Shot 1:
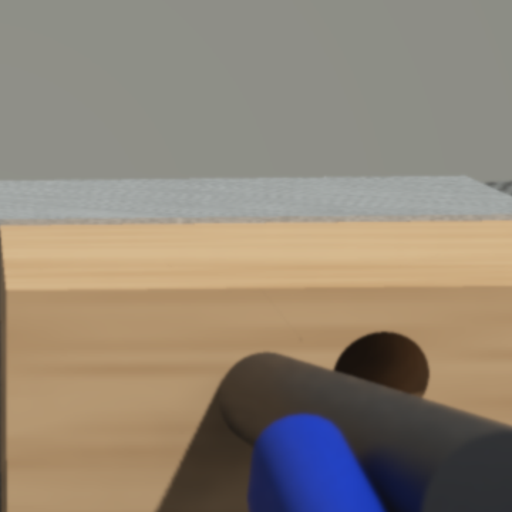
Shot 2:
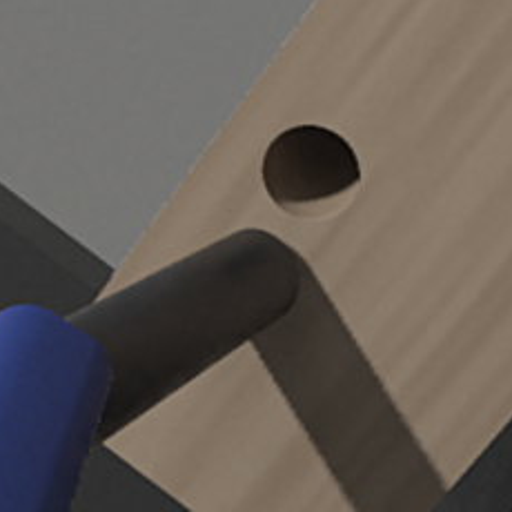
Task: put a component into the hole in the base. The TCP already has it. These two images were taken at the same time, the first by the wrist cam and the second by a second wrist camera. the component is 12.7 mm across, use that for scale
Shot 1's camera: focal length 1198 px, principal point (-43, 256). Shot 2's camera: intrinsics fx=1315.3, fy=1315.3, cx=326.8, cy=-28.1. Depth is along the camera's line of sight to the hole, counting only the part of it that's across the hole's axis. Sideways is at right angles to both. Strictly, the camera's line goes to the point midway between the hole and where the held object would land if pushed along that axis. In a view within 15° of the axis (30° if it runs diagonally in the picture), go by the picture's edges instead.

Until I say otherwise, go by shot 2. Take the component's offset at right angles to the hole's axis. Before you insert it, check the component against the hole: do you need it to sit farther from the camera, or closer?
Closer
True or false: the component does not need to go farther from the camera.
True
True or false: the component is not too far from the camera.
False
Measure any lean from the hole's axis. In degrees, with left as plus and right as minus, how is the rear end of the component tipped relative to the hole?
+14.4°
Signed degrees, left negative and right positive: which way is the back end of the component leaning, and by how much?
-14.4°
